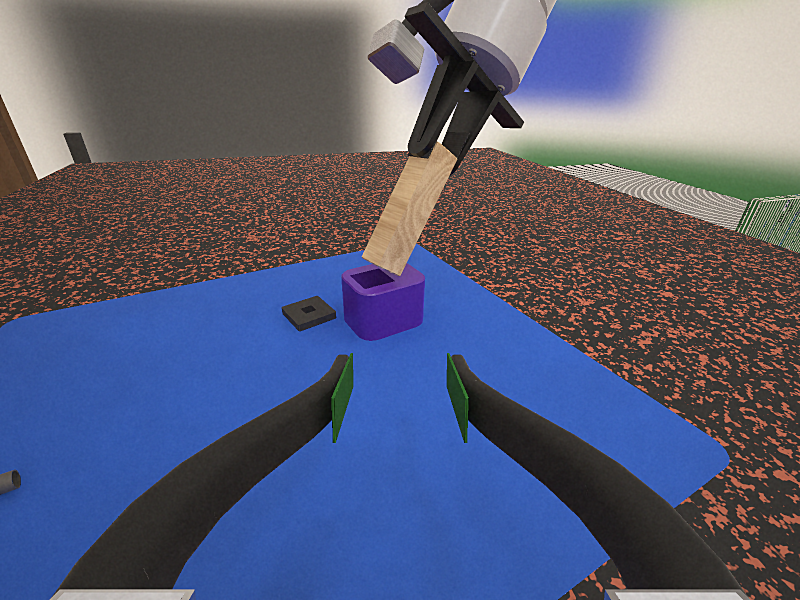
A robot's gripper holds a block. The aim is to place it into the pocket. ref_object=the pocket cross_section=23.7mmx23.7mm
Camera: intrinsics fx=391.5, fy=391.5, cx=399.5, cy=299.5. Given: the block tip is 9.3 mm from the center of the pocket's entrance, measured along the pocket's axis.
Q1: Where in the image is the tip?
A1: (380, 267)
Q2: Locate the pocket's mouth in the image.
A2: (372, 278)
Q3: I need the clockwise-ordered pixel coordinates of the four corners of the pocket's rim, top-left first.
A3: (349, 275), (378, 268), (395, 281), (364, 289)
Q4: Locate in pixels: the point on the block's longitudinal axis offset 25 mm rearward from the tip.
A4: (396, 234)
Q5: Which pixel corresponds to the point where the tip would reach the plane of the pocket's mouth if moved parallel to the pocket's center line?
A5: (380, 279)
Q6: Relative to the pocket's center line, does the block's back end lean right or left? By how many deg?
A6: 27° right
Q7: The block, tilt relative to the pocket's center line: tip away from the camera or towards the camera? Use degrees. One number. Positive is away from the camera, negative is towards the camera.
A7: -23
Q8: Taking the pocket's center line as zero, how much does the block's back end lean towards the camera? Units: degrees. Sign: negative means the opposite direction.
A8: -23
